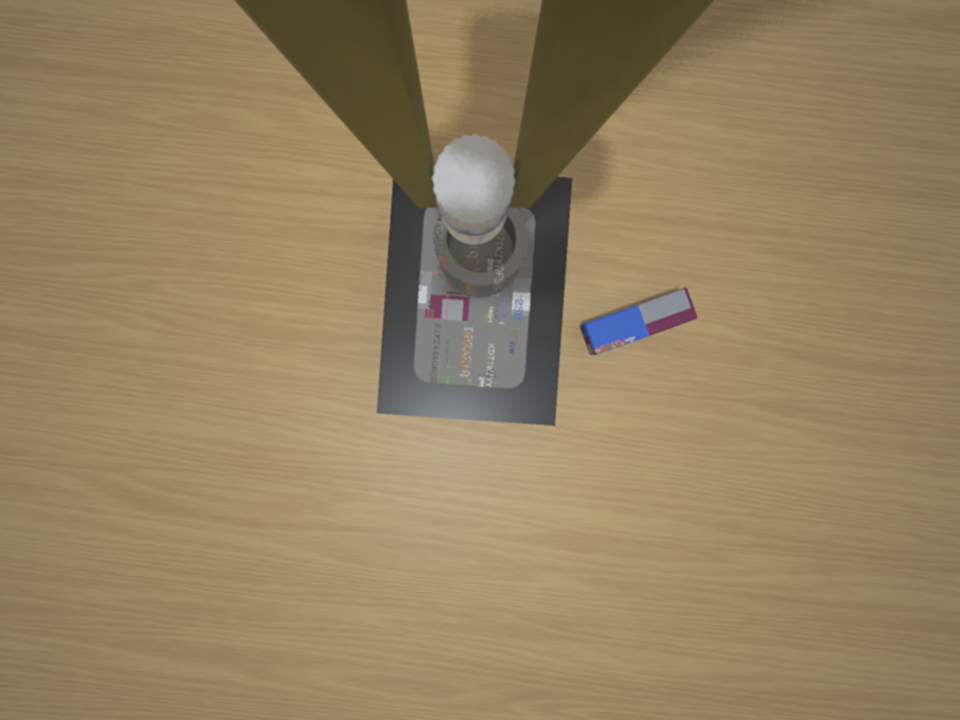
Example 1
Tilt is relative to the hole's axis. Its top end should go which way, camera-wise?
Away from the camera.

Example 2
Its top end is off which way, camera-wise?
Toward the camera.

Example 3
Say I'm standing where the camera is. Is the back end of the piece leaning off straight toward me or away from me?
Toward

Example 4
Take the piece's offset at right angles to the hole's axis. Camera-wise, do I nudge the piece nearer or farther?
nearer

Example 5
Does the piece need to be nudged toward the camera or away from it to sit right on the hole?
Toward it

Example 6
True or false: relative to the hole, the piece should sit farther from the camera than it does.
False

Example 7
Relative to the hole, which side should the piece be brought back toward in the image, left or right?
Right

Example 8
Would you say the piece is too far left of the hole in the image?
Yes

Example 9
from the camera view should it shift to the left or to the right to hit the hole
to the right
